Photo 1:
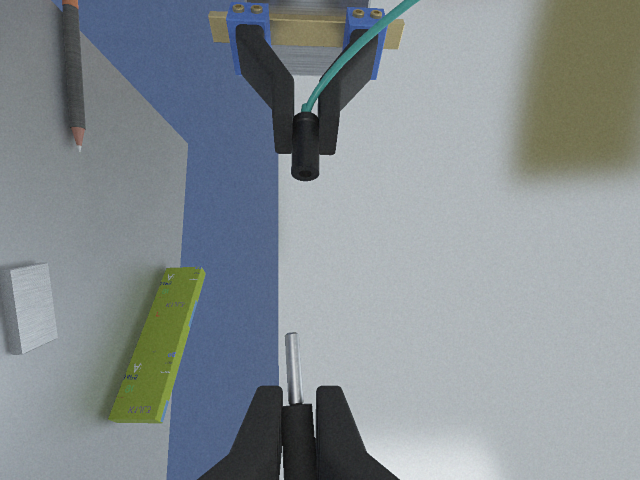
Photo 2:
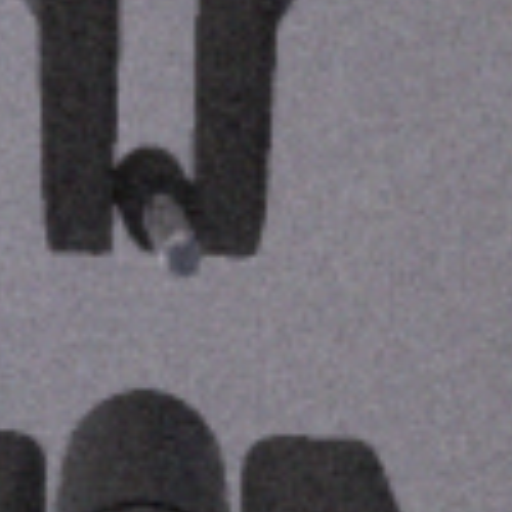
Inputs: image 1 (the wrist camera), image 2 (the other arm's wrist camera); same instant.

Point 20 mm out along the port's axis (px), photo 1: [304, 226]
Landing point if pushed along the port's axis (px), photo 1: [295, 170]
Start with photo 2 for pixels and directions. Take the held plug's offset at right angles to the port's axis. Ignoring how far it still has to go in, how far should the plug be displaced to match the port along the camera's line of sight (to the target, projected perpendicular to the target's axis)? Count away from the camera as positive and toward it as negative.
+1.8 mm
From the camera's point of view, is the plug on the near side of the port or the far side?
The near side.
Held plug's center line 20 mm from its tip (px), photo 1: [296, 414]
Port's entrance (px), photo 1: [305, 173]
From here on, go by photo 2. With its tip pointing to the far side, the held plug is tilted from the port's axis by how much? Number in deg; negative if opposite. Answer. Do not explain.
3
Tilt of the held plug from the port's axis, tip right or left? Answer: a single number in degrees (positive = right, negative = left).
5
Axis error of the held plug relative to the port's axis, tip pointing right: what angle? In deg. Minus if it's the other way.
5
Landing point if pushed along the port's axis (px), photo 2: [197, 442]
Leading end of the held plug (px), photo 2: [180, 258]
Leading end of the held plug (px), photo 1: [291, 333]
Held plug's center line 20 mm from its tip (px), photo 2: [159, 209]
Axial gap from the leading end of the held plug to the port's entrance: 53.3 mm
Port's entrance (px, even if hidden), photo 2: [142, 477]
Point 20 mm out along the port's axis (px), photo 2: [143, 383]
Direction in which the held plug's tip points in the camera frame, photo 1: [-0.09, -0.91, 0.41]
